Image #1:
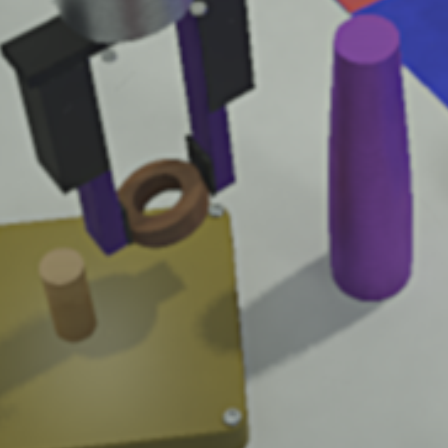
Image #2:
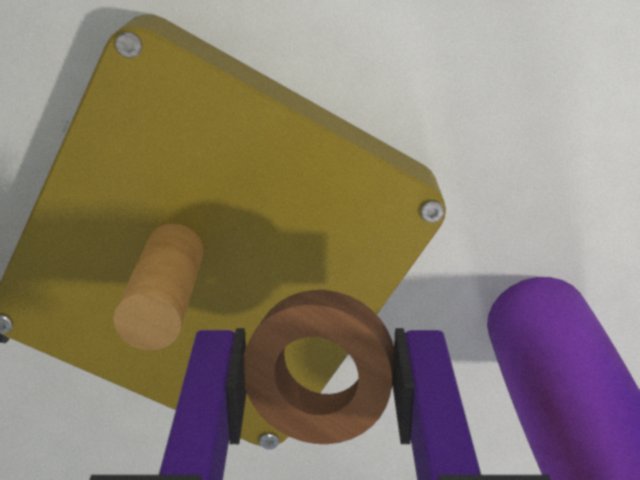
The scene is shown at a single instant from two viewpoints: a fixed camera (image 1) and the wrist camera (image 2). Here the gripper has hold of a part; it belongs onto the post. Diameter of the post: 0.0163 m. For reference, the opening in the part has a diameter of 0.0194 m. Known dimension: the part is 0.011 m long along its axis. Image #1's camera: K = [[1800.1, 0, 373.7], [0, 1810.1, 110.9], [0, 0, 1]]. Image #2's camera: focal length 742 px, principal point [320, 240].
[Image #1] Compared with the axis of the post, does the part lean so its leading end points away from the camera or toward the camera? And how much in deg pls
Toward, 6 degrees

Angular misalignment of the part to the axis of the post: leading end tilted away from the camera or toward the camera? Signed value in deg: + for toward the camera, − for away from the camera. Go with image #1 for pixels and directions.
6

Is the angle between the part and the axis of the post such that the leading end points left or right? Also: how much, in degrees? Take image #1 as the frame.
Right, 13 degrees

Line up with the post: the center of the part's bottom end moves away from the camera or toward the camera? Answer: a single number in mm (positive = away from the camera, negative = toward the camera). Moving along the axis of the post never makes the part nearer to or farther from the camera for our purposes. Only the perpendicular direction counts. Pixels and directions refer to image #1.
-10.3

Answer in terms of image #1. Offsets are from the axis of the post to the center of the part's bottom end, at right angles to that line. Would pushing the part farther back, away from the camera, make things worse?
Yes
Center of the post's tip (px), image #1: [61, 266]
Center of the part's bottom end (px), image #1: [167, 211]
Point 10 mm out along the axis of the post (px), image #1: [57, 250]
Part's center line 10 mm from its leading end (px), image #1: [157, 195]
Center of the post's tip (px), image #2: [147, 322]
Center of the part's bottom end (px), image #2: [323, 357]
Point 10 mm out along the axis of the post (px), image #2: [138, 346]
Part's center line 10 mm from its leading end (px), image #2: [316, 375]
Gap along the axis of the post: 5.3 mm
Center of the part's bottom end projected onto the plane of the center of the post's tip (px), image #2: [323, 344]
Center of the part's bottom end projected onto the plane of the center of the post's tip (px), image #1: [168, 220]
